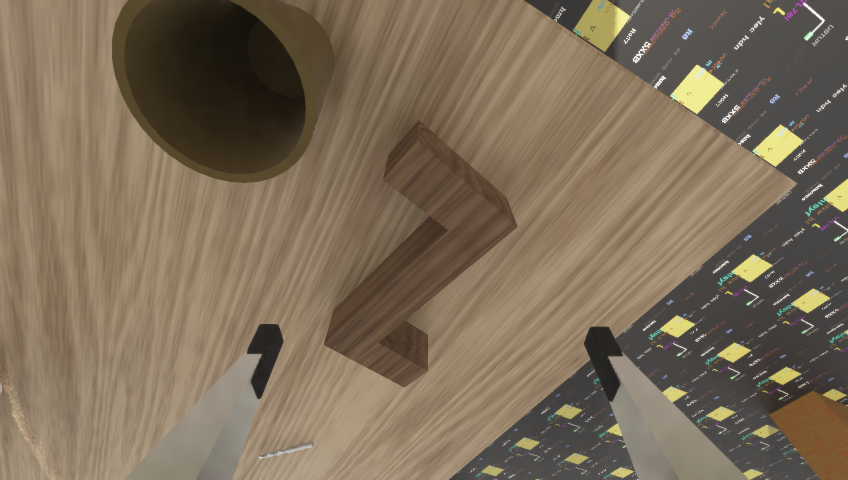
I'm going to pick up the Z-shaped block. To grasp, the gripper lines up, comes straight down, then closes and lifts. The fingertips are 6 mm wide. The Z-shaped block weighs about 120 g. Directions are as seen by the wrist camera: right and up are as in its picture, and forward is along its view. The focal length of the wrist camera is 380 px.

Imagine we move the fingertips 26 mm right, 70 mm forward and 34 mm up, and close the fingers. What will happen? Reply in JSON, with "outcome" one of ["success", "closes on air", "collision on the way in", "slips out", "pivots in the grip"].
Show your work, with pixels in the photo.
Open fingertips: [380, 236] and [578, 238]
Their height above the table: 37 mm
Way in: clear.
Between the pads: nothing. They close 3 mm short of it.
Answer: {"outcome": "closes on air"}

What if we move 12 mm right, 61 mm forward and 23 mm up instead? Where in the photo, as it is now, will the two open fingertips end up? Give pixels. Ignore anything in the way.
[349, 257] and [557, 258]

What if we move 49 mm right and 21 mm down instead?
[424, 392] and [728, 395]

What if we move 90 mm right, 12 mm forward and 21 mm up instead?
[532, 268] and [811, 270]

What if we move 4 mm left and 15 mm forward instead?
[286, 323] and [559, 325]
